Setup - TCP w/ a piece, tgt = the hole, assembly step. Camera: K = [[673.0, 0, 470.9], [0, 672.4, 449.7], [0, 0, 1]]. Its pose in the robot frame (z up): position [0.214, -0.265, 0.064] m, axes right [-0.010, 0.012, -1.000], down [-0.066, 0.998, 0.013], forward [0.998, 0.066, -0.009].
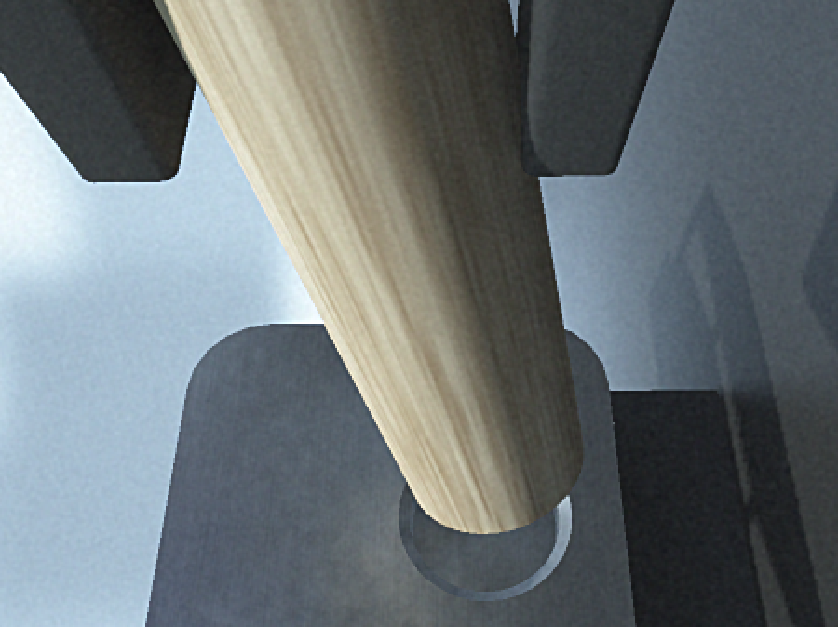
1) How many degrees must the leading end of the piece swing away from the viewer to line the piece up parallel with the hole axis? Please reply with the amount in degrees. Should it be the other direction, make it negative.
14
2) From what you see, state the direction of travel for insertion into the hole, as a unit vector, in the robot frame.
[0.89, 0.46, 0.00]
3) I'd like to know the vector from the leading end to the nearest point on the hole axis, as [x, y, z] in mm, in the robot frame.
[0.0, 0.0, 0.8]
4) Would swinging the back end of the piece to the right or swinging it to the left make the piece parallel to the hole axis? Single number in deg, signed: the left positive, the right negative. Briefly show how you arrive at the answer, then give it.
Leading end at (494, 457)
50 mm back along its center line: (383, 127)
If it were straight, that would be at (517, 210)
The difference has a component of 148.8 px to the left
At about 11.69 px/mm, that's 148.8 / 11.69 = 12.7 mm
Its back end leans asin(12.7 / 50) = 15° that way, so its leading end points to the right
Answer: -15
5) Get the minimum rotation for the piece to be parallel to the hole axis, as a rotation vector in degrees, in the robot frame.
[6, -12, -15]
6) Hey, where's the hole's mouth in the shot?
(485, 513)
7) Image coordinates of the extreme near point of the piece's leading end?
(483, 533)
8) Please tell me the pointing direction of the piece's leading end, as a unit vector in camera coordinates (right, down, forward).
[0.23, 0.61, 0.76]
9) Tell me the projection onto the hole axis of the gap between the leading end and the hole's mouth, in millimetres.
26.6
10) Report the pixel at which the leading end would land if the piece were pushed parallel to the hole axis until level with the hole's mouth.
(489, 513)
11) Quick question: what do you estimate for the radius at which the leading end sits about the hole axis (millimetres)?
0.8
